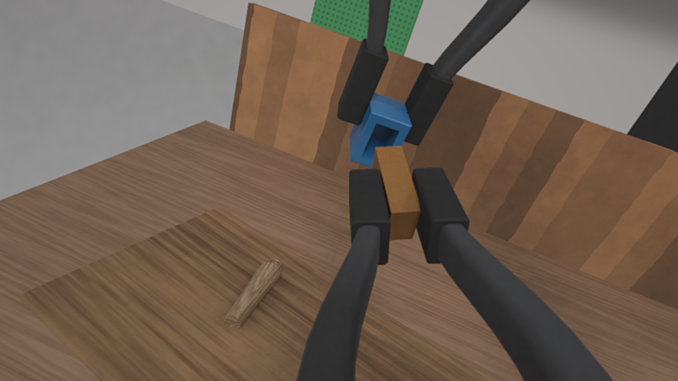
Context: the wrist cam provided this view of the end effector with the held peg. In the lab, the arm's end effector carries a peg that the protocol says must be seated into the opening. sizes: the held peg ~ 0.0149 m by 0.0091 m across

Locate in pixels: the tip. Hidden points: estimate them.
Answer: (385, 162)
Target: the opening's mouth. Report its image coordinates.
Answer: (380, 144)
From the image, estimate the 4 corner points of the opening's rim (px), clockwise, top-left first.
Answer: (376, 123), (399, 131), (383, 164), (361, 156)
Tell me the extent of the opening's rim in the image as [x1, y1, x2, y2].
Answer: [361, 123, 399, 164]
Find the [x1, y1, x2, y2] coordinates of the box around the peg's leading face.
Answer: [370, 145, 401, 176]
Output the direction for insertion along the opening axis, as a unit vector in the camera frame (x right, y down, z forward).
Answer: [0.01, -0.58, 0.82]
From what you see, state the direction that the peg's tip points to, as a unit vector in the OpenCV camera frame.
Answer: [-0.11, -0.77, 0.63]
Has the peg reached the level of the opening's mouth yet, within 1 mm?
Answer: no
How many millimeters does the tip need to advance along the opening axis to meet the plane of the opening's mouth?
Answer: 16 mm
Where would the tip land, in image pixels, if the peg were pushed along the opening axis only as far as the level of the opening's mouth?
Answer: (382, 141)
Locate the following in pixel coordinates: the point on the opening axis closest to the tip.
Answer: (383, 165)
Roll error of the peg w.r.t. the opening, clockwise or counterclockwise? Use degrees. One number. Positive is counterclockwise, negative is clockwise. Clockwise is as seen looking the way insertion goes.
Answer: +18
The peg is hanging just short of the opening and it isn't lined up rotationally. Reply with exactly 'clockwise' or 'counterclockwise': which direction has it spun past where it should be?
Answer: counterclockwise
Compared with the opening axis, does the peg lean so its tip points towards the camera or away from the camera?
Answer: towards
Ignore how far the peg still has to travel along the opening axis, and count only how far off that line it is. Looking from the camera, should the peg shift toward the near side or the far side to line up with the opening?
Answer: Far side
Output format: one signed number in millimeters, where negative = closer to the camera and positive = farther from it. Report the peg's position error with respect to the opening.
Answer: -1
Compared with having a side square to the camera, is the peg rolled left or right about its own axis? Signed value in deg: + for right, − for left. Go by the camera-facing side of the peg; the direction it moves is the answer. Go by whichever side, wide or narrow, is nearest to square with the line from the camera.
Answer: +18
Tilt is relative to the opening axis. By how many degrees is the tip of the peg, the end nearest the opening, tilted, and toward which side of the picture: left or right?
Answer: 4° to the left
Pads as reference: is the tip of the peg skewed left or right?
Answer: left
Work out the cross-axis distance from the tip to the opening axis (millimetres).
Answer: 2 mm
